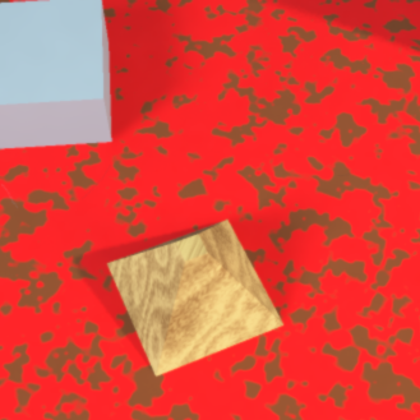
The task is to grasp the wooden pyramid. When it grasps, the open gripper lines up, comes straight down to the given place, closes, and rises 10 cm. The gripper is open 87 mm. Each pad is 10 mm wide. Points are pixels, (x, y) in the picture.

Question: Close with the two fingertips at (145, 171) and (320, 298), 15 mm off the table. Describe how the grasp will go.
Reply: It slips out of the fingers as they lift.
